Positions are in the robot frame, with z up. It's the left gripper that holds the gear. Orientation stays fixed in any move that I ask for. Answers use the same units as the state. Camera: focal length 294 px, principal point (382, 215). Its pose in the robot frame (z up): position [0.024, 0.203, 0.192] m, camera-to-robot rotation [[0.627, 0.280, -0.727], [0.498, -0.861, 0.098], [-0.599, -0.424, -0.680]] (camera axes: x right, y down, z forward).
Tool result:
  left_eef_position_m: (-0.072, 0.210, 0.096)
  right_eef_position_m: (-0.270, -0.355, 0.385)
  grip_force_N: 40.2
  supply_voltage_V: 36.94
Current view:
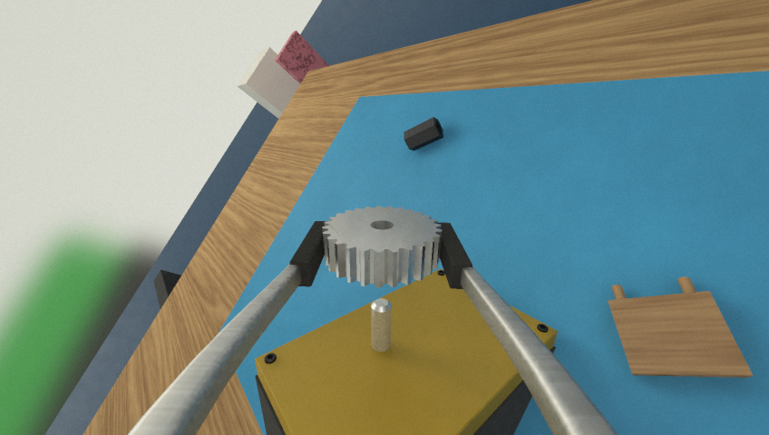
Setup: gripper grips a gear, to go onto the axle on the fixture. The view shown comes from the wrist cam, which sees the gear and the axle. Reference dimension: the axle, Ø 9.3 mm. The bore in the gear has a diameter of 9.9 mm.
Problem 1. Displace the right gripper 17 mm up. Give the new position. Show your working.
Now at (-0.270, -0.355, 0.385)
Move by (0.000, 0.000, 0.017)
x: -0.270 + 0.000 = -0.270
y: -0.355 + 0.000 = -0.355
z: 0.385 + 0.017 = 0.402
So: (-0.270, -0.355, 0.402)
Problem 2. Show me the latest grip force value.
40.2 N
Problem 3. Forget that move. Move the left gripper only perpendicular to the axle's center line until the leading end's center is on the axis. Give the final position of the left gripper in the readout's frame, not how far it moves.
(-0.069, 0.209, 0.098)
